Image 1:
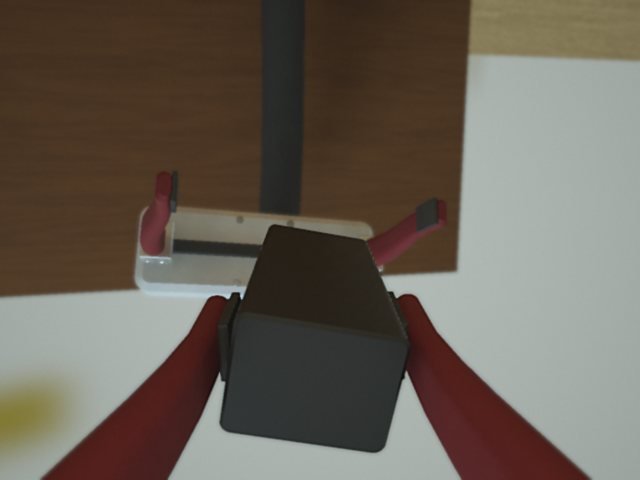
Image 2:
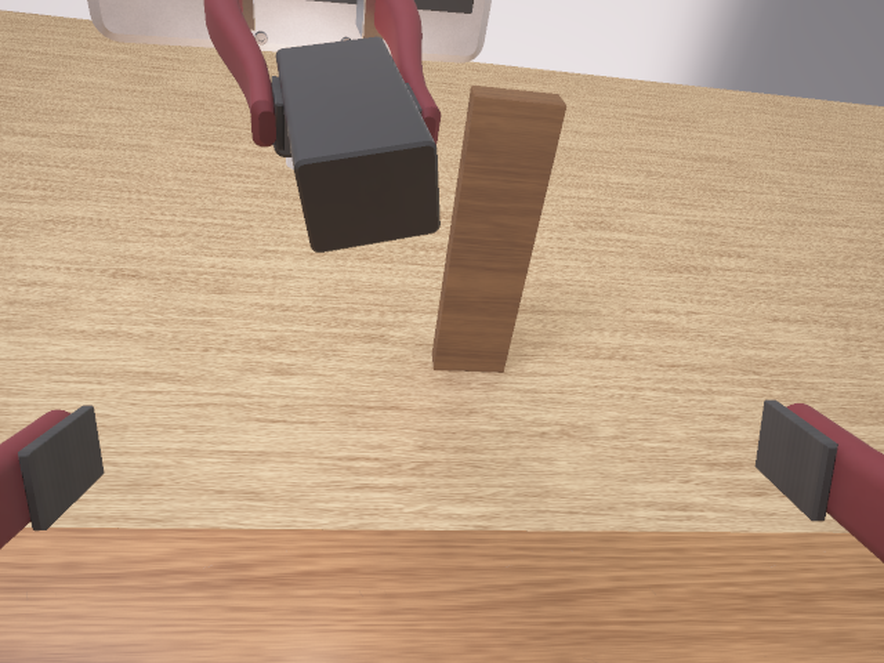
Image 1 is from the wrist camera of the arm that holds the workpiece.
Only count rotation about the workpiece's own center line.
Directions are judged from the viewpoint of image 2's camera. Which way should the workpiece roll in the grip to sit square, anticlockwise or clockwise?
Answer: Clockwise
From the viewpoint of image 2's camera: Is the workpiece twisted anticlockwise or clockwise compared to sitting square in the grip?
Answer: Anticlockwise
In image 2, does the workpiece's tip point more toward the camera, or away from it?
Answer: Toward
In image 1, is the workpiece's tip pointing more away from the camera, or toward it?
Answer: Away
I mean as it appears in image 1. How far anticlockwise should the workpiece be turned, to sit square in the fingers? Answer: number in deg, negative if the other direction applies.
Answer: 11
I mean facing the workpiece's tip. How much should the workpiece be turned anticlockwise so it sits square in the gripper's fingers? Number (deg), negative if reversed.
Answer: -11
